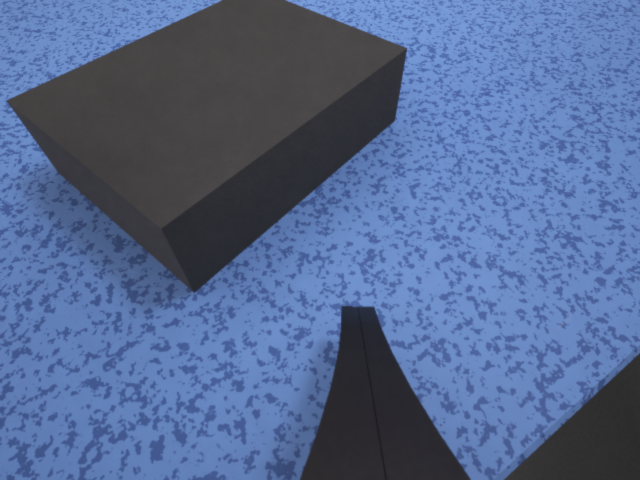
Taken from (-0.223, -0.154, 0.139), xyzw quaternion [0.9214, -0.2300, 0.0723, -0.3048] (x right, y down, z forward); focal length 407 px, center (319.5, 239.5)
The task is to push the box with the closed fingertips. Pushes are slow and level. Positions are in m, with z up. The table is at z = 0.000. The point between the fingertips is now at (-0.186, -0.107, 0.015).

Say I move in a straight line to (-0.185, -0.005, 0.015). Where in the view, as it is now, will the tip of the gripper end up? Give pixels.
(244, 140)

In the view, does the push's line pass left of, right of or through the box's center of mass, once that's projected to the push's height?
Through it

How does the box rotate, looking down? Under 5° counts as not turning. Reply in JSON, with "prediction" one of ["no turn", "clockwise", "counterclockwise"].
{"prediction": "no turn"}
